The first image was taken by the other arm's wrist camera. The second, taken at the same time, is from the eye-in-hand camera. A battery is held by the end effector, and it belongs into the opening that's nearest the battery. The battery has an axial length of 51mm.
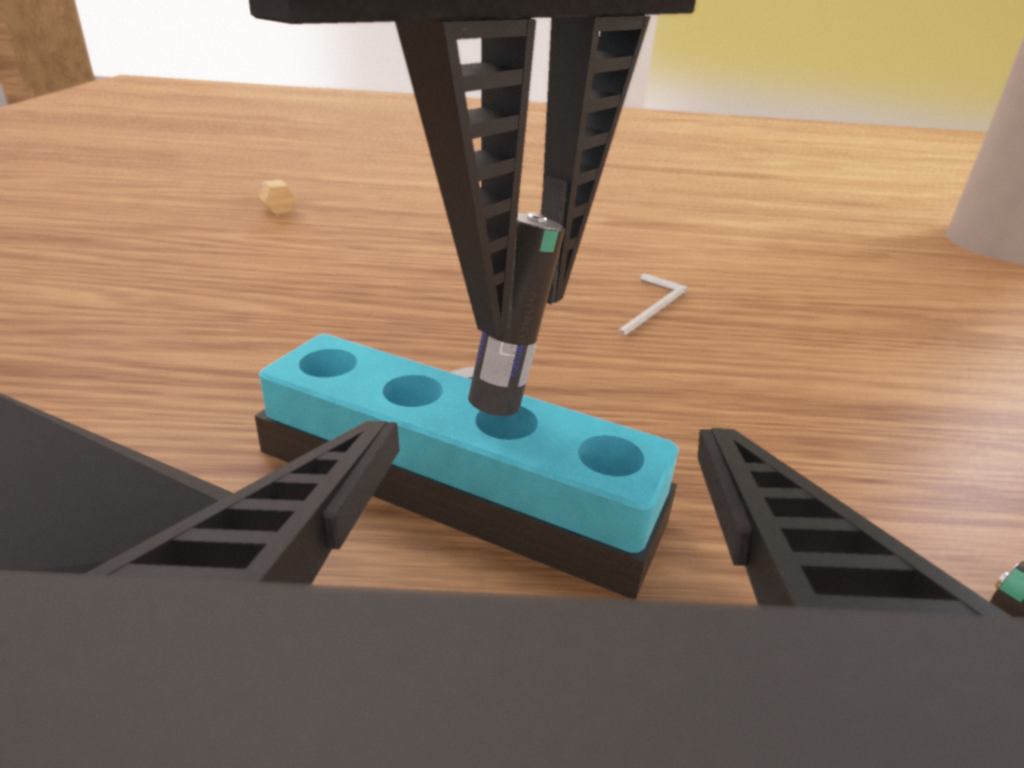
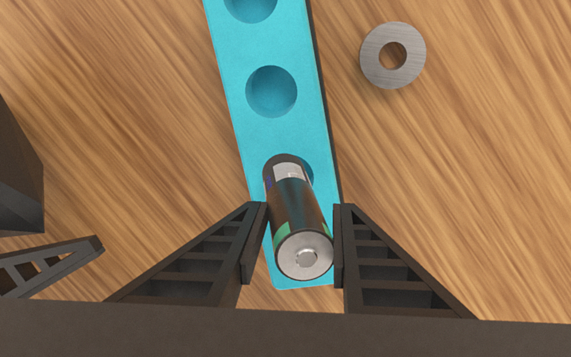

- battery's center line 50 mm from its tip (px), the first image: [536, 220]
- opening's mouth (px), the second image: [289, 178]
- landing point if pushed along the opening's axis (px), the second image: [284, 168]
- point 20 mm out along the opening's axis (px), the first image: [510, 357]
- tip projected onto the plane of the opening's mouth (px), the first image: [492, 418]
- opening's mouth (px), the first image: [506, 420]
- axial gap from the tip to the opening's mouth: 5 mm
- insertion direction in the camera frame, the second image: [0.10, -0.34, 0.93]
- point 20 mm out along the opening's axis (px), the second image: [283, 200]
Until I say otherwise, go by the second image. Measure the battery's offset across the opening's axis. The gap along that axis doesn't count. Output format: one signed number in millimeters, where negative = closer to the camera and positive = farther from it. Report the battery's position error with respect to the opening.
-3
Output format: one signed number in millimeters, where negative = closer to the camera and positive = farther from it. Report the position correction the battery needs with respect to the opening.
3
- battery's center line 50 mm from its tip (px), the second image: [305, 256]
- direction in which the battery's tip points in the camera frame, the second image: [-0.10, -0.39, 0.92]
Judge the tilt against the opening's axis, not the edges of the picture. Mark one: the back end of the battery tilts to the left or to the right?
right
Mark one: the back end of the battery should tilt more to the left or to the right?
left
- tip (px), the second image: [283, 172]
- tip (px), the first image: [493, 403]
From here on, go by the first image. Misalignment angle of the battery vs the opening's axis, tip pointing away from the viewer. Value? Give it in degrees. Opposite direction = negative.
-8
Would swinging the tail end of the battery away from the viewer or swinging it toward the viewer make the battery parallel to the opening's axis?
toward
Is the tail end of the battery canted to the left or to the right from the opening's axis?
right
